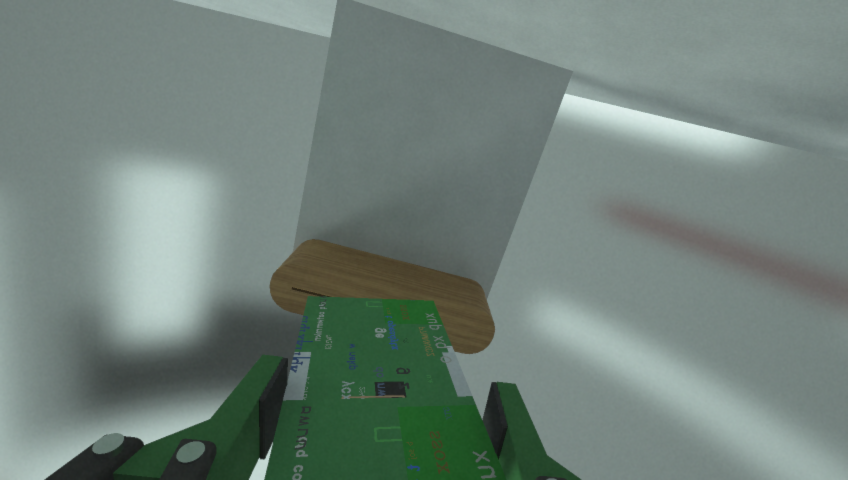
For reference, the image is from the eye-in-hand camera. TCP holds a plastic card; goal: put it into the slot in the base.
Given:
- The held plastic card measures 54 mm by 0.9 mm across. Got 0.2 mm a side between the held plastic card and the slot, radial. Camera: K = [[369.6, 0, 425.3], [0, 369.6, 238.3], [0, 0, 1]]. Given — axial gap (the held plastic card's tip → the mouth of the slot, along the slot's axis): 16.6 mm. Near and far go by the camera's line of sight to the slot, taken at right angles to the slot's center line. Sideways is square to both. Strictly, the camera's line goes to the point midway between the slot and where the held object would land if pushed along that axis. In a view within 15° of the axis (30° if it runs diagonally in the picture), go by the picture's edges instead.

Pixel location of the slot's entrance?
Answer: (347, 302)

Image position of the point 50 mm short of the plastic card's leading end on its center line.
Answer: (380, 378)

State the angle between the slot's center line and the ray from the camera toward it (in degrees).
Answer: 31.0°

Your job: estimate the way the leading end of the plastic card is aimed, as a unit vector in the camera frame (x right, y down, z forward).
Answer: [-0.18, -0.34, 0.92]

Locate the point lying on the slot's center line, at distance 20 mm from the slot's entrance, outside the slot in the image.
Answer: (338, 325)

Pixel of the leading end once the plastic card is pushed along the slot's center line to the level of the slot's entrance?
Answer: (377, 282)

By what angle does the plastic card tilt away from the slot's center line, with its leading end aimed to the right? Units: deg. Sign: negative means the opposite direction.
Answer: -10.0

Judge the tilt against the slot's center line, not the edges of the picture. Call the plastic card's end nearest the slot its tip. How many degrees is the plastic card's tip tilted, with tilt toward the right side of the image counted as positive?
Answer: -10.0°

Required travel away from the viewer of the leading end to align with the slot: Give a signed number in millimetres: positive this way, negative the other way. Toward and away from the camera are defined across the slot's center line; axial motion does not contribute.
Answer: 15.4

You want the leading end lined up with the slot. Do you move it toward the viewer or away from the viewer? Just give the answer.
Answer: Away

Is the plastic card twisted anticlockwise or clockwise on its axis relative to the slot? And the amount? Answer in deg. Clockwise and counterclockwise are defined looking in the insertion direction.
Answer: Anticlockwise, 7.8°

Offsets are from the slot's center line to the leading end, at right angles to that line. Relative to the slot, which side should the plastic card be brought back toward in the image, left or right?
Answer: Left
